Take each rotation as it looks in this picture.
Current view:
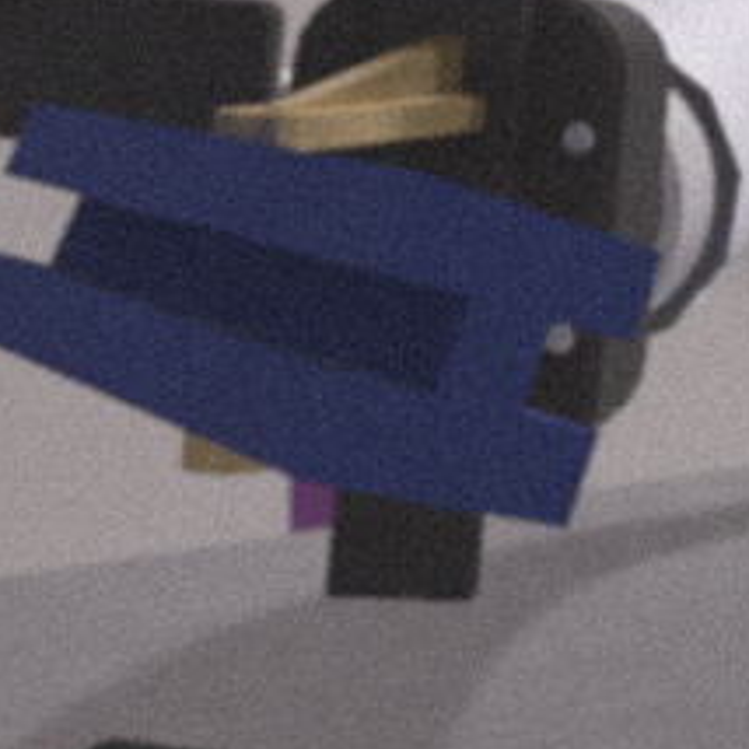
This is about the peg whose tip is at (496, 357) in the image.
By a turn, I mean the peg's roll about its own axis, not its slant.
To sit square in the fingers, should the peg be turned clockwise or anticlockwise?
Anticlockwise

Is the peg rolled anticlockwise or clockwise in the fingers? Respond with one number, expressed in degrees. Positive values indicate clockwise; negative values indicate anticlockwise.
+17
